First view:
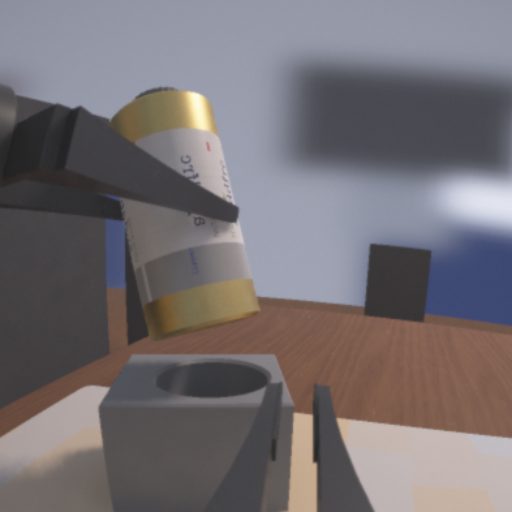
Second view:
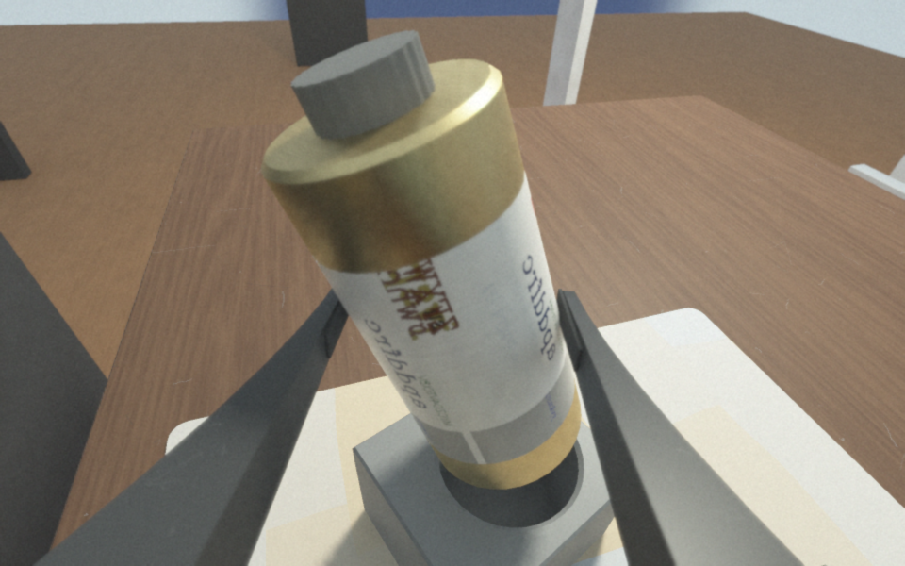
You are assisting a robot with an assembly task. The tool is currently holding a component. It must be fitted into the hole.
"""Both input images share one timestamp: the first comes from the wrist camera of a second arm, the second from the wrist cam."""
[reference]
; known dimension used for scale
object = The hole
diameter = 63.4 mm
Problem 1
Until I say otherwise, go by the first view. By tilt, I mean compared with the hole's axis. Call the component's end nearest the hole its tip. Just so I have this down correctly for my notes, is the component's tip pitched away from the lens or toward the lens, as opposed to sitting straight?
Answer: Toward
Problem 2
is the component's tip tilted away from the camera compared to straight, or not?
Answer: no
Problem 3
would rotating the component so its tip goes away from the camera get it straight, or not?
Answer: yes
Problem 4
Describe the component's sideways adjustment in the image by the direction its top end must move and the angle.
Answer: Right, 14°
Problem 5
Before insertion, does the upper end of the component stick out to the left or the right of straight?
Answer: left
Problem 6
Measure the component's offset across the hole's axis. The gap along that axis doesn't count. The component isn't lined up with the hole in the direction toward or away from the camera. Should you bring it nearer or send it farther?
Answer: Nearer
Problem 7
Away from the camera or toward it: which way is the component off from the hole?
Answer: away
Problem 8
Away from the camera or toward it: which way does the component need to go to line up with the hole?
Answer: toward
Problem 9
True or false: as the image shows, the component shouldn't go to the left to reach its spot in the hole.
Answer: True
